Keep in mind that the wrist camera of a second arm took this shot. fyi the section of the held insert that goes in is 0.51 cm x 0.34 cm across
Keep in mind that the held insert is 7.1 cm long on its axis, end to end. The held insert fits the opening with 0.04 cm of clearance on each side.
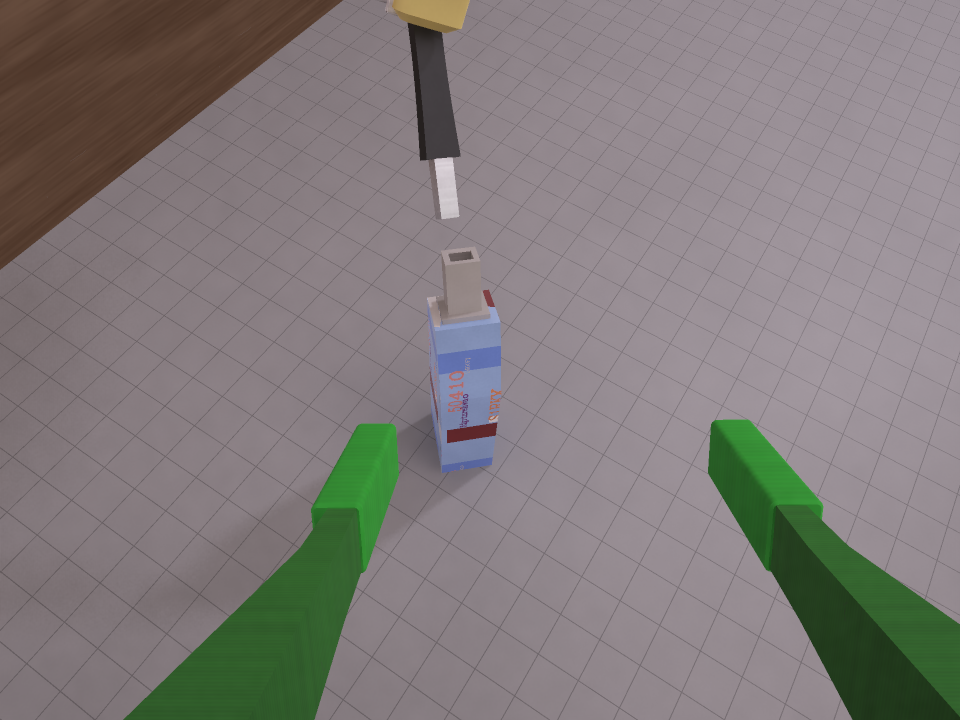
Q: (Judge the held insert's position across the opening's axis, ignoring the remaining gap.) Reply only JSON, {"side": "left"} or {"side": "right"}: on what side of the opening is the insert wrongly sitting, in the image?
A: {"side": "left"}
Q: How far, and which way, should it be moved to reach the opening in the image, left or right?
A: 3 mm right
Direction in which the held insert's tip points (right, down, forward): [0.11, 0.96, 0.24]
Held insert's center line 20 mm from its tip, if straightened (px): [443, 143]
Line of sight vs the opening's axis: 58°
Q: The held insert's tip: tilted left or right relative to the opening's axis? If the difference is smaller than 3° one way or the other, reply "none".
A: Right
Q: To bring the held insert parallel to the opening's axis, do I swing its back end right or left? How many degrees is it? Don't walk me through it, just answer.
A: 4° right
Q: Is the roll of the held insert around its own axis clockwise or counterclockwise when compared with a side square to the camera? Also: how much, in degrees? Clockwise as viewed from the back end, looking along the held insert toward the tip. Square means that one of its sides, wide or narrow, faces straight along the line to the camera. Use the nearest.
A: 27° counterclockwise
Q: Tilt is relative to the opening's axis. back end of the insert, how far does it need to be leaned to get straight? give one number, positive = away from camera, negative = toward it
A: -26°
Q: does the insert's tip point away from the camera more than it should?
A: no
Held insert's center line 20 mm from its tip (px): [437, 137]
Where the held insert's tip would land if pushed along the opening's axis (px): [449, 251]
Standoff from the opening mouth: 10 mm
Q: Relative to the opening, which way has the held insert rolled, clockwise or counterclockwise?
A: Counterclockwise
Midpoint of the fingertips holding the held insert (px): [410, 14]
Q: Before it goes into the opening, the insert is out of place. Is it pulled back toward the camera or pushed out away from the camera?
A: Pushed out
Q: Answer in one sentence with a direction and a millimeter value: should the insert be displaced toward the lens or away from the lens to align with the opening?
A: It should be displaced 3 mm toward the lens.
